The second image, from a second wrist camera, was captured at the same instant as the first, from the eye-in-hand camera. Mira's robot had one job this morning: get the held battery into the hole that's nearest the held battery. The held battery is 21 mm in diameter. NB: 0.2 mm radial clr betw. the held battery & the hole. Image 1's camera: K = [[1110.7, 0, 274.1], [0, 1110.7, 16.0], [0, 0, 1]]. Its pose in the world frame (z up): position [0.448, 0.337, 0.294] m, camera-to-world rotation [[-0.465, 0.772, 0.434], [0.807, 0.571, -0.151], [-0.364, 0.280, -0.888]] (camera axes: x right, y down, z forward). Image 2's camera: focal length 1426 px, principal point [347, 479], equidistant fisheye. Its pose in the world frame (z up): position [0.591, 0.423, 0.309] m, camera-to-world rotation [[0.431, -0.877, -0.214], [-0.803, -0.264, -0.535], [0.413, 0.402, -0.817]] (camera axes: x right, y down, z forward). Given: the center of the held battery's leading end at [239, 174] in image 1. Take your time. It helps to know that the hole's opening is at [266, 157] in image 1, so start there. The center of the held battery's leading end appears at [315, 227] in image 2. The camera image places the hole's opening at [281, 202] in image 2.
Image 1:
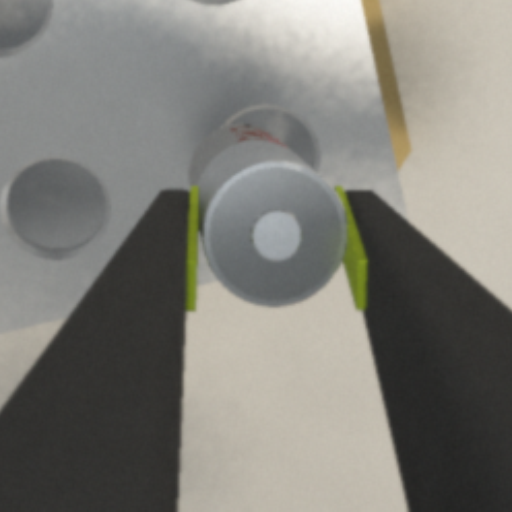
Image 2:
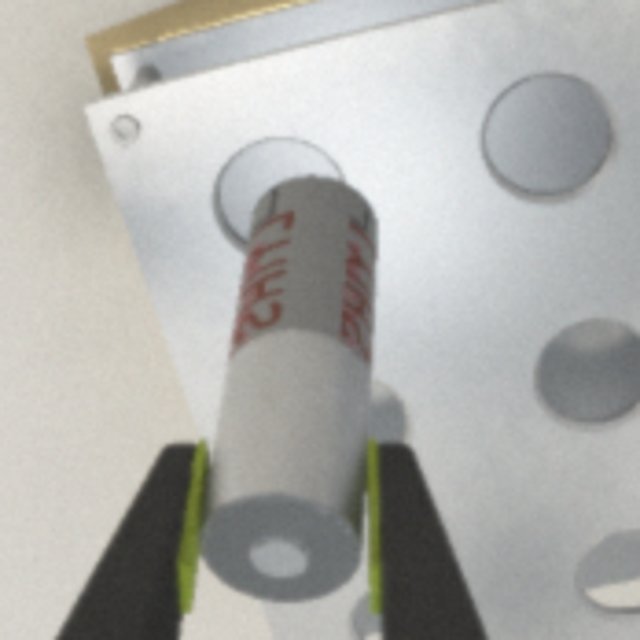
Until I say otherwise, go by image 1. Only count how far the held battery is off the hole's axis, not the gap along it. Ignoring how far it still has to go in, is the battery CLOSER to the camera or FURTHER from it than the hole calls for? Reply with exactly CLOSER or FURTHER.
CLOSER

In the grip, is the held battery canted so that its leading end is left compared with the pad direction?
yes

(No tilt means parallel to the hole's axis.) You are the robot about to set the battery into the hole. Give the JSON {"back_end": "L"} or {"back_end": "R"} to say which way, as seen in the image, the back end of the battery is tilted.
{"back_end": "R"}

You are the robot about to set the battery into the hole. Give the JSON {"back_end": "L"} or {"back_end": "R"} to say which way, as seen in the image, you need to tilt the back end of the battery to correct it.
{"back_end": "L"}

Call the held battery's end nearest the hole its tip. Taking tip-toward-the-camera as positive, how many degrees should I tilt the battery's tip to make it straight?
12.3 degrees
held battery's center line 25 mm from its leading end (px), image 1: [249, 190]
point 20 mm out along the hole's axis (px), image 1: [270, 190]
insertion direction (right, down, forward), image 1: [-0.06, -0.20, 0.98]
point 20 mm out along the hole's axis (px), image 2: [276, 249]
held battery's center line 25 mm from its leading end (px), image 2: [304, 324]
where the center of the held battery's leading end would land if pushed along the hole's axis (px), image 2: [316, 202]
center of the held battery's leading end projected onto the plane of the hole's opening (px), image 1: [238, 157]

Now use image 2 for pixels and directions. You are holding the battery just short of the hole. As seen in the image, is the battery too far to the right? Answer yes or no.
Yes

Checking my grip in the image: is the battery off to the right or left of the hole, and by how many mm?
Right, 6 mm
